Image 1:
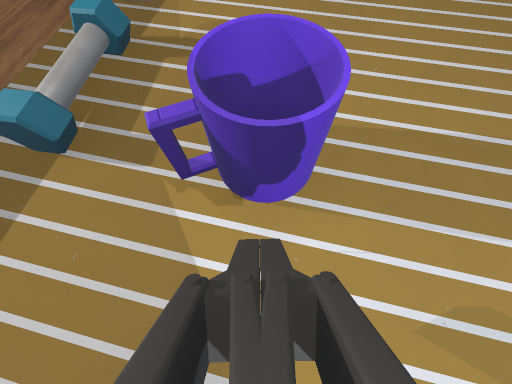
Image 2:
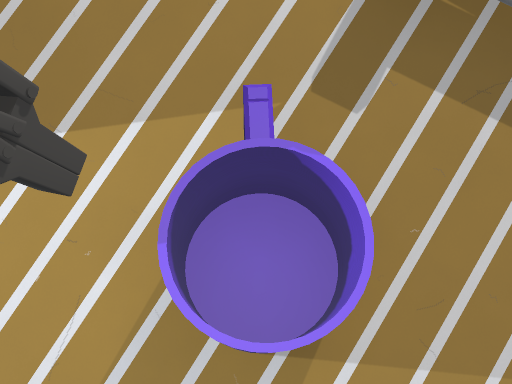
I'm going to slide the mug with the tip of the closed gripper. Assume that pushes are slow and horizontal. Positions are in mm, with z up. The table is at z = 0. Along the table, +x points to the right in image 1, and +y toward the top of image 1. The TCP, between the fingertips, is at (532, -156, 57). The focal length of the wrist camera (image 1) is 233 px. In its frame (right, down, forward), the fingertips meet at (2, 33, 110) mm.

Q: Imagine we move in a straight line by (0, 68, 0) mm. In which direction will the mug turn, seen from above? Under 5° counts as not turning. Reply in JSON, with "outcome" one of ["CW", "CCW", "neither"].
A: {"outcome": "neither"}
